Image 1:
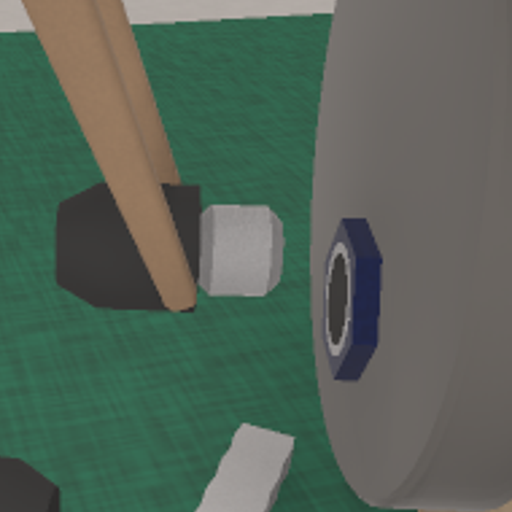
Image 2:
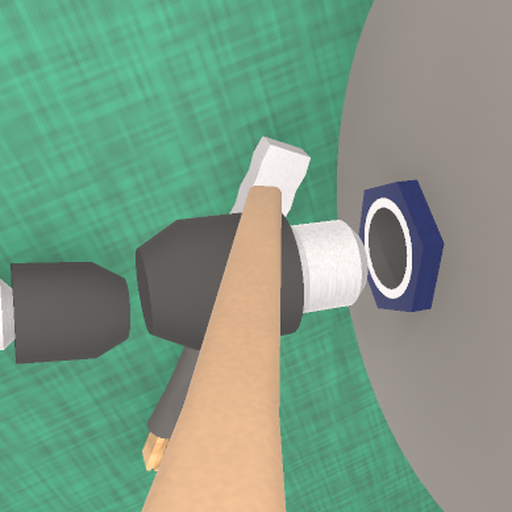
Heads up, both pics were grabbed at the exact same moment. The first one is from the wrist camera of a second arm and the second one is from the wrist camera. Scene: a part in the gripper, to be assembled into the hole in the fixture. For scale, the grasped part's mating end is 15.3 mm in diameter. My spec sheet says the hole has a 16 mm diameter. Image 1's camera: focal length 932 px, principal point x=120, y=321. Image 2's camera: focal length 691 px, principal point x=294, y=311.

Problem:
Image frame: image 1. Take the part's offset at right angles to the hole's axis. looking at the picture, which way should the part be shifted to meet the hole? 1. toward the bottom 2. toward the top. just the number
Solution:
1

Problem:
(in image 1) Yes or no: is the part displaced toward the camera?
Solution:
Yes

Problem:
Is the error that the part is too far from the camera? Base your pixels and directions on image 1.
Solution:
No
